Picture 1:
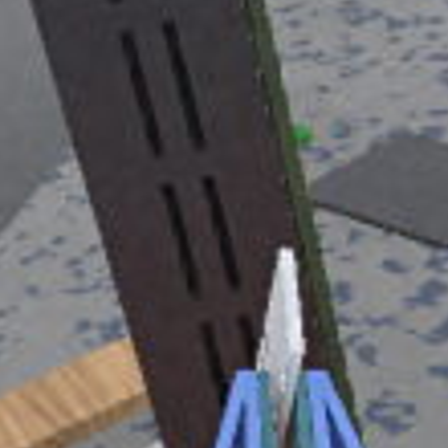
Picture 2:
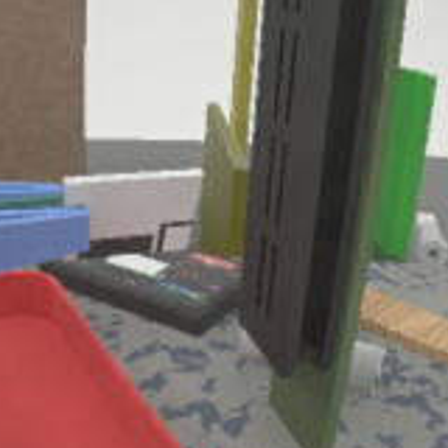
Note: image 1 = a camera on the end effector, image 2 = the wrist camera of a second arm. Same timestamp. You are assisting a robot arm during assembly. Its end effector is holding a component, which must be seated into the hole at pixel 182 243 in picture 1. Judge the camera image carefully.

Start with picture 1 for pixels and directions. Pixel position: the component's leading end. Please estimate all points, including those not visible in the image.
(273, 313)
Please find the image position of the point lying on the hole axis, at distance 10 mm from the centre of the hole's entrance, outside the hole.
(180, 269)
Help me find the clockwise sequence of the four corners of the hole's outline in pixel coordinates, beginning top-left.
(159, 185), (173, 182), (204, 299), (191, 301)
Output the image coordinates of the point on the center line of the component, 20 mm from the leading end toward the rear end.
(278, 378)
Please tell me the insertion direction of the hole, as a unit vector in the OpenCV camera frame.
[-0.03, -0.43, 0.90]
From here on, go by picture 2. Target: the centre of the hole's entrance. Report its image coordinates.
(269, 177)
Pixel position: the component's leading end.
(194, 211)
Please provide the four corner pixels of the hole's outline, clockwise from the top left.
(271, 134), (275, 136), (267, 220), (264, 217)
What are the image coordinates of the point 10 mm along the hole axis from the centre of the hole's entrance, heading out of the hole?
(236, 179)
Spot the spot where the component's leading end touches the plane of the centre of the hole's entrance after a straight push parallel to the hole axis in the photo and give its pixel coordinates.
(294, 204)
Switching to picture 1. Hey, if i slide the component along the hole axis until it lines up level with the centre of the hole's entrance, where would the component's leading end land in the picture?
(270, 238)
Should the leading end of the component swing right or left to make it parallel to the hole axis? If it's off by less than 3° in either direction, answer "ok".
ok
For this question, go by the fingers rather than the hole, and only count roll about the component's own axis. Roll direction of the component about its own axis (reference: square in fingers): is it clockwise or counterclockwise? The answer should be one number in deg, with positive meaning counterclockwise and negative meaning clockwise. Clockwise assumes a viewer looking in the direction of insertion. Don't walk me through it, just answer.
-8.9
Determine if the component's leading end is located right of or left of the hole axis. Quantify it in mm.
16.0 mm right
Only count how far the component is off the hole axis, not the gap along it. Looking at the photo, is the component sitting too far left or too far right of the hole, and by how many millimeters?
Too far right, 16.0 mm
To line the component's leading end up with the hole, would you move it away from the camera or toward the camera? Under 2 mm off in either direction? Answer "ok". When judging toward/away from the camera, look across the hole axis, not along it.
ok
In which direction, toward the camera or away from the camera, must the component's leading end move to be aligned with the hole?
away
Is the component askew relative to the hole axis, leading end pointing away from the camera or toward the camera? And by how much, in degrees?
0.5° away
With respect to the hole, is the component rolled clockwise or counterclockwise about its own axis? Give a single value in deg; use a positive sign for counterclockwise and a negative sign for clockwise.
-22.2
